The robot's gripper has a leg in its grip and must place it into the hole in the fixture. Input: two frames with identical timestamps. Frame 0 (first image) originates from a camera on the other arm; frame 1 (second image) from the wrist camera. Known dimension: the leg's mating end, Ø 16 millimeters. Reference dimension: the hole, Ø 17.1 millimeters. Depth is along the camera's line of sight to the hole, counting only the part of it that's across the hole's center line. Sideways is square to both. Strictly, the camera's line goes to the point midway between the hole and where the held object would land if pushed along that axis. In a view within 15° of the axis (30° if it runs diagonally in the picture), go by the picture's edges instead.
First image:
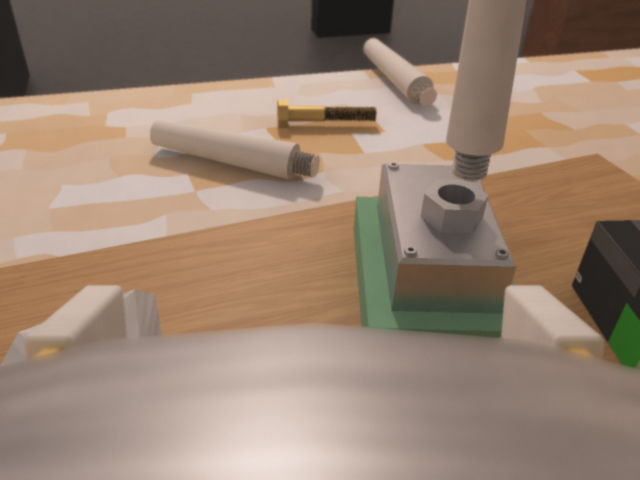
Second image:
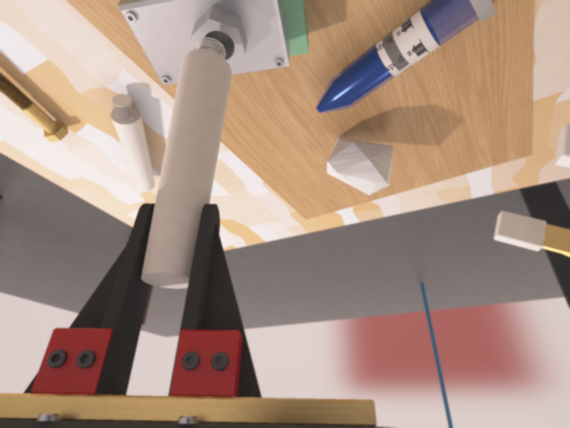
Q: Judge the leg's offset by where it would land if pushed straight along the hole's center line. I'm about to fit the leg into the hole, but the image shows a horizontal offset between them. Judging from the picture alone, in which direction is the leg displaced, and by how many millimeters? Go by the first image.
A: Right, 4 mm.
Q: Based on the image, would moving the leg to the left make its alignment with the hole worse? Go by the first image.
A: No
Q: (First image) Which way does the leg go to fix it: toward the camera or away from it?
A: Toward the camera, 3 mm.
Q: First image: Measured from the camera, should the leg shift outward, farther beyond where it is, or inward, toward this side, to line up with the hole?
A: Inward
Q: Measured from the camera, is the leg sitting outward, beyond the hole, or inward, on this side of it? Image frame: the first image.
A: Outward
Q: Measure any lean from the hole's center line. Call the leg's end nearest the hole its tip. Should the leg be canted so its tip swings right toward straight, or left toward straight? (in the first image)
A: Left
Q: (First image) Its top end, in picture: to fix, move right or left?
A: right
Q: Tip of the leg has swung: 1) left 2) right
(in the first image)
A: 2
